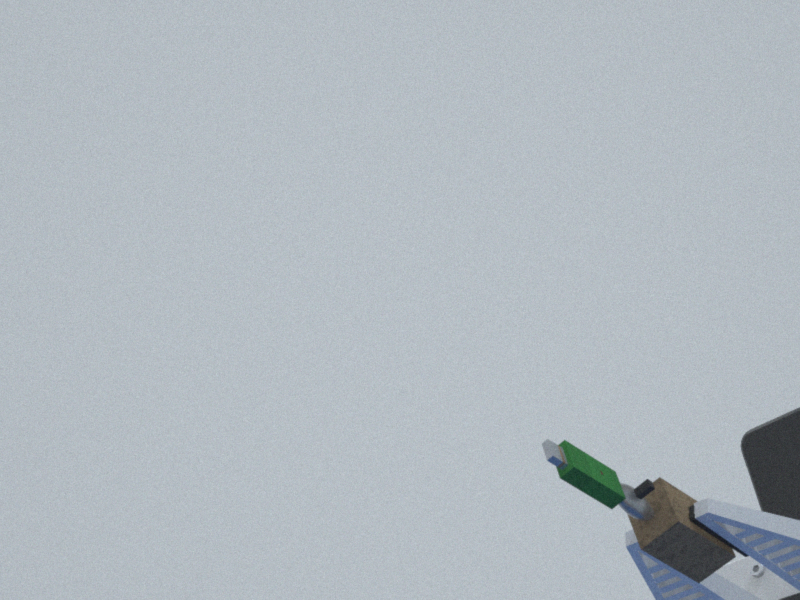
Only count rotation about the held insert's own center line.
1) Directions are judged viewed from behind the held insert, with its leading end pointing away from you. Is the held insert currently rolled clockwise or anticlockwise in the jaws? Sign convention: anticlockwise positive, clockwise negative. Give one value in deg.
-17
